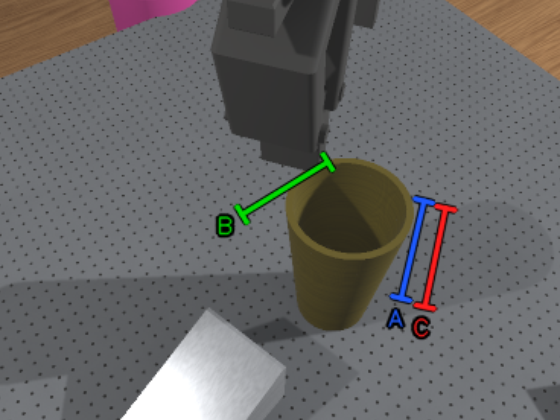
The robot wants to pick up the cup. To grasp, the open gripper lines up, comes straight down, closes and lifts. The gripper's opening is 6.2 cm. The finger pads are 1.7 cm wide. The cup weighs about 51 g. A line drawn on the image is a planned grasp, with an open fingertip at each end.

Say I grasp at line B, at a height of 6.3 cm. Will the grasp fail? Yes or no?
Yes
